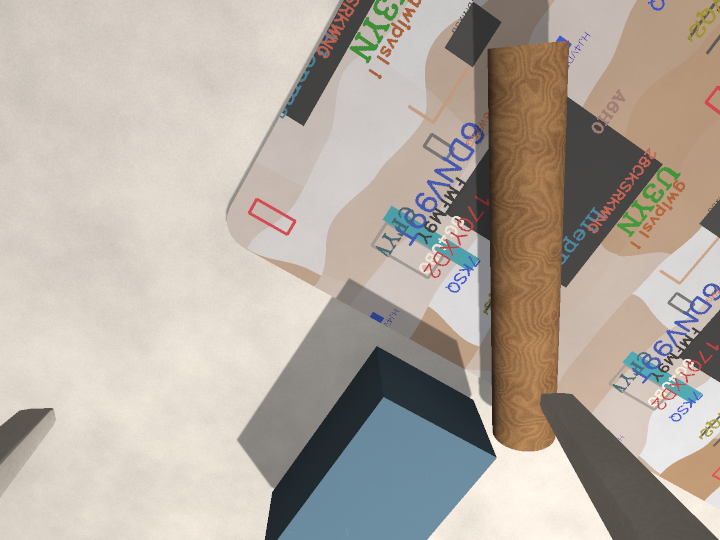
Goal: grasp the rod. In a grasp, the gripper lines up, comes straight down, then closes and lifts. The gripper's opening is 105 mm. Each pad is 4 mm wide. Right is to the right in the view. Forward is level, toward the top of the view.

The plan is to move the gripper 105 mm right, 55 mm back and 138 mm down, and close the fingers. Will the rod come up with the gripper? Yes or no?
Yes

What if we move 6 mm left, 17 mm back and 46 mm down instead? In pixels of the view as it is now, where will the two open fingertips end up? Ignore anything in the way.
[117, 373] and [463, 363]

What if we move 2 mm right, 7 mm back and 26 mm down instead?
[116, 380] and [512, 368]
